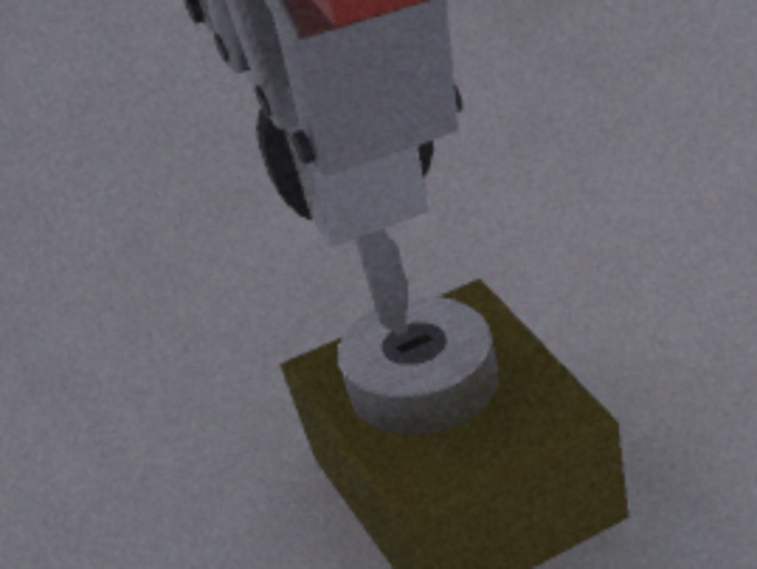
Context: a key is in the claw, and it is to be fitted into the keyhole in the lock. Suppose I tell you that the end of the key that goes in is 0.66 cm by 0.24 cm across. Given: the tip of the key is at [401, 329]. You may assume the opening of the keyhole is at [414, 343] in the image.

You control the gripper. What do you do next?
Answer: Roll the key 3° counterclockwise, as seen from its back end. Shift the key 0.17 cm right and 0.38 cm farther from the camera. Then slide it straight in.
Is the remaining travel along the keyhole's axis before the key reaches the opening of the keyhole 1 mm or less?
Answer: no
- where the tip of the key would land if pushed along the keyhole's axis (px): [408, 357]
